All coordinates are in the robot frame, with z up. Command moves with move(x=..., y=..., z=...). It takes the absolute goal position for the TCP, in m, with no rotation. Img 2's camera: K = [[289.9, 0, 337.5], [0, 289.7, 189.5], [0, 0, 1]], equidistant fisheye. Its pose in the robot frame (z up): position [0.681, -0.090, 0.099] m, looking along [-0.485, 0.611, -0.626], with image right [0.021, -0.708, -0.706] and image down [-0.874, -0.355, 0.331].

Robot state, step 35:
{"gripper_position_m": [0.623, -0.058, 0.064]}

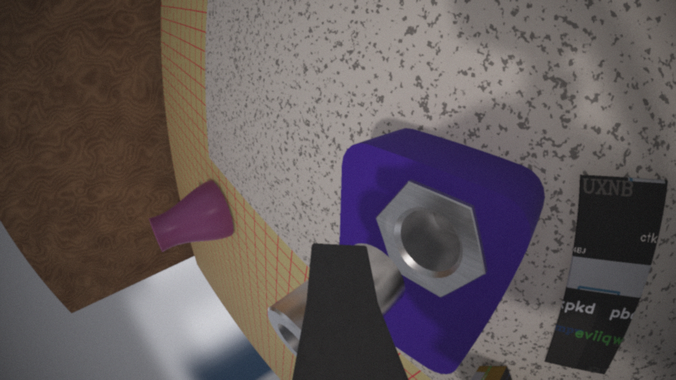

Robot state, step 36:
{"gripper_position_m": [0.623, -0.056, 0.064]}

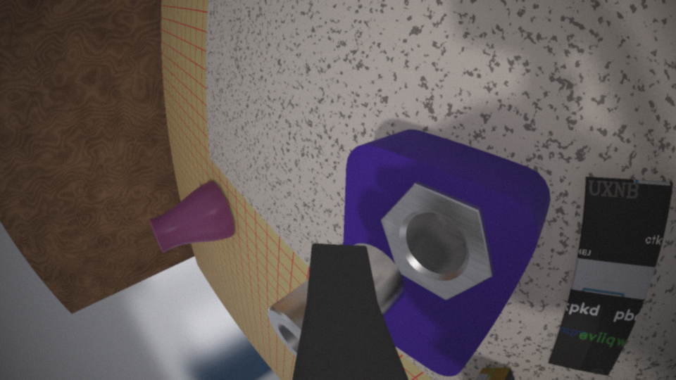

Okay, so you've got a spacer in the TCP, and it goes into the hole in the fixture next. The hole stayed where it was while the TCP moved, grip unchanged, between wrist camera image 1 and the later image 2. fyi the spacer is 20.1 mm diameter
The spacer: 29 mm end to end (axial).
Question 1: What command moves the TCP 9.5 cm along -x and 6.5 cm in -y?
move(x=0.528, y=-0.121, z=0.064)
